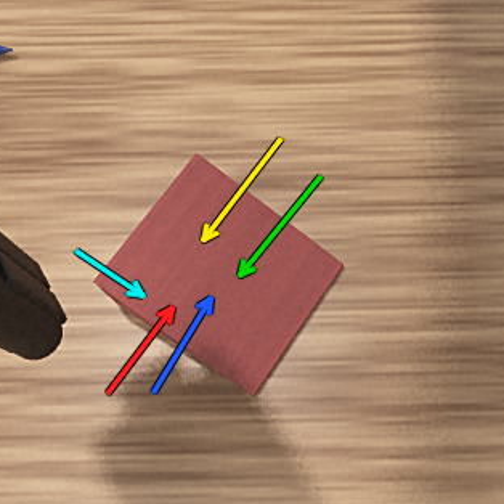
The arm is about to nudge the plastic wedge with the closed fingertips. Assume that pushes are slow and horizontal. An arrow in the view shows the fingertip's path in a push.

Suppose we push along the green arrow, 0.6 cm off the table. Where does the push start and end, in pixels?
From (319, 177) to (240, 275)

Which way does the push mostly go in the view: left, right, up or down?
down

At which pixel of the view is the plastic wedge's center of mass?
(208, 265)

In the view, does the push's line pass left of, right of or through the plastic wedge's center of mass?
Right of it

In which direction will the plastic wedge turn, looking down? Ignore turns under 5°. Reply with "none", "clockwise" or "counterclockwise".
clockwise
